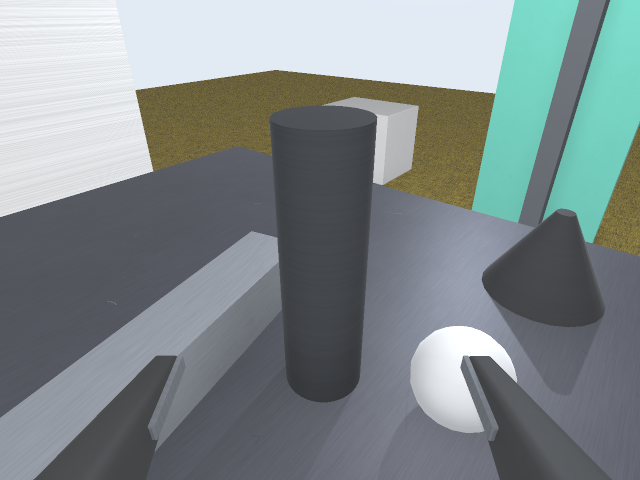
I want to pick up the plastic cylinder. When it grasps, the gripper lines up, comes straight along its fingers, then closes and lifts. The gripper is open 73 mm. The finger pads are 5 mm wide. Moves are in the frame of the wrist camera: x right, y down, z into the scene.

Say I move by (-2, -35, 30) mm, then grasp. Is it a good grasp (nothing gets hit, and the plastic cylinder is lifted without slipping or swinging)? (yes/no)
yes

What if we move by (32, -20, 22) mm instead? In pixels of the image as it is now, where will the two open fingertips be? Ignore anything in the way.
(307, 276) and (537, 276)

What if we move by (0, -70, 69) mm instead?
(238, 152) and (405, 152)

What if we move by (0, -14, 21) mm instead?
(206, 296) and (437, 296)

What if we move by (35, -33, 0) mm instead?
(315, 235) and (593, 235)

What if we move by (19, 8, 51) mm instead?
(276, 340) and (462, 340)

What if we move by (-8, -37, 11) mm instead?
(170, 221) and (420, 221)

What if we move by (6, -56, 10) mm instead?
(216, 155) and (469, 154)

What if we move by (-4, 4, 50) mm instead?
(217, 331) and (405, 331)
